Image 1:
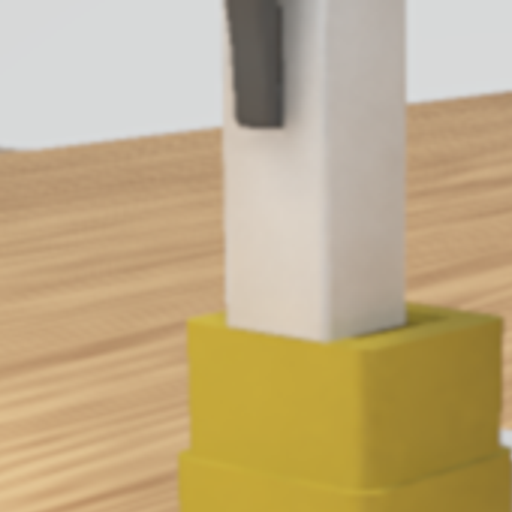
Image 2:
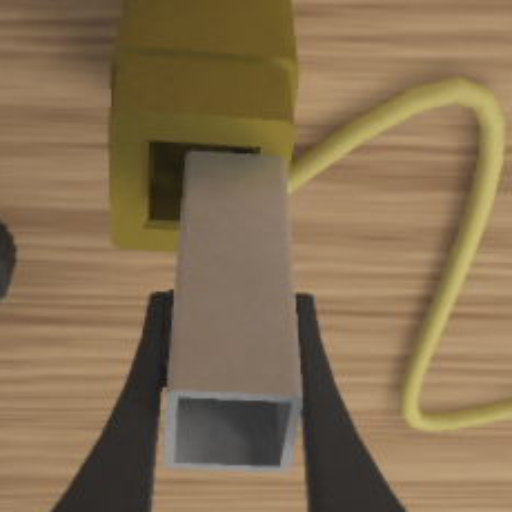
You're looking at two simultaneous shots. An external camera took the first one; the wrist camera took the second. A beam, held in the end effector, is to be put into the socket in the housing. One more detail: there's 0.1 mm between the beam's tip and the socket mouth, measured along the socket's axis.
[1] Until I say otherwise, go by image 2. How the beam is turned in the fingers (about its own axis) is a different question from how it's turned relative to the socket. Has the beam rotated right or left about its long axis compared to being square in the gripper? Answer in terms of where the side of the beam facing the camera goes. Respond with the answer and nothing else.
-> Right
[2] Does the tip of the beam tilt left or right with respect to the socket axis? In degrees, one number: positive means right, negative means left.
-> 0.0
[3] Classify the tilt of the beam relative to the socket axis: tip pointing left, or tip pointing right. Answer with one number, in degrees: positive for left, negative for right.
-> 0.0
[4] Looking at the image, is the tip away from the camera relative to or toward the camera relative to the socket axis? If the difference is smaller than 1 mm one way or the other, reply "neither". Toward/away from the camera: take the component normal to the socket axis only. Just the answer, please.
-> neither
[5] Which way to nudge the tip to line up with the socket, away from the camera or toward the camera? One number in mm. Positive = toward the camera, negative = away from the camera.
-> 0
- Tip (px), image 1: [316, 323]
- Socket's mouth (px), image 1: [346, 318]
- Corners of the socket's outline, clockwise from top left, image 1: [251, 319], [337, 301], [440, 317], [357, 336]
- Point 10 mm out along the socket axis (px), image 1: [346, 253]
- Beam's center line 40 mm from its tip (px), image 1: [314, 50]
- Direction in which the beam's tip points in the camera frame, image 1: [-0.02, 0.94, 0.34]
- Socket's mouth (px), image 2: [198, 189]
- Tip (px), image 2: [232, 192]
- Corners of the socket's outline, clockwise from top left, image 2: [148, 144], [252, 152], [243, 230], [147, 224]
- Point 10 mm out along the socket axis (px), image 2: [196, 221]
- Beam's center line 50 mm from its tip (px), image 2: [231, 388]
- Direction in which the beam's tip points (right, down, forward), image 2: [-0.01, -0.65, 0.76]
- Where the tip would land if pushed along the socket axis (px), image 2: [232, 192]
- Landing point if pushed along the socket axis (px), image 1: [316, 324]
